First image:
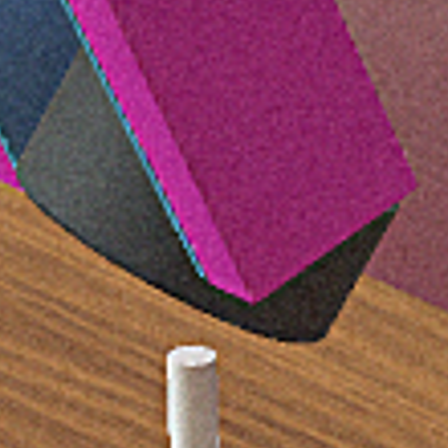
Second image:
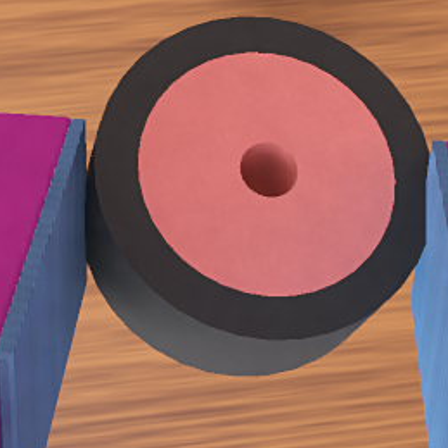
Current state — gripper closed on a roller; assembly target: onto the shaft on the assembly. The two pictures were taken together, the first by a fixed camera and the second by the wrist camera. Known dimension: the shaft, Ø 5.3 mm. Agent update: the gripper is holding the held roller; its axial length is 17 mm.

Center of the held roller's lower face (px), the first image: (167, 256)
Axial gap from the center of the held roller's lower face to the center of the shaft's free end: 10.6 mm
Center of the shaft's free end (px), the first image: (191, 355)
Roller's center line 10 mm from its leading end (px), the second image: (255, 191)
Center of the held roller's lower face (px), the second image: (237, 222)
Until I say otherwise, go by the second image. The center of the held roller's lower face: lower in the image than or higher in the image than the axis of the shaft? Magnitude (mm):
0.7 mm lower
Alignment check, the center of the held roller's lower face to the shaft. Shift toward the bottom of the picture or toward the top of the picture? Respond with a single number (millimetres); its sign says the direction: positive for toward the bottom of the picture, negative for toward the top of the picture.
-0.7
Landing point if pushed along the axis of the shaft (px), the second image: (231, 206)
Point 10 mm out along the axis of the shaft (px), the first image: (188, 269)
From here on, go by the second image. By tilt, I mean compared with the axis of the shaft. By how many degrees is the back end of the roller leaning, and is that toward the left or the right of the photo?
8.4°, toward the right.
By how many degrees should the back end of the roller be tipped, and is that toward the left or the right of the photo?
8.4°, toward the left.
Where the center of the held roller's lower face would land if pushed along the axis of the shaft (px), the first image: (170, 348)
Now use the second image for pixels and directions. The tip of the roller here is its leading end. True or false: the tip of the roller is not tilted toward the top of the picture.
True
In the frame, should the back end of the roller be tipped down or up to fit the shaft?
down
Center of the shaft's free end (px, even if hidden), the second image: (255, 200)
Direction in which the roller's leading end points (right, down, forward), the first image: [-0.47, 0.86, 0.20]
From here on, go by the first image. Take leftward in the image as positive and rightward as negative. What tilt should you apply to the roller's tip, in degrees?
-30.5°
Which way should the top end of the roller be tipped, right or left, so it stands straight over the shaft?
It should be tipped left.
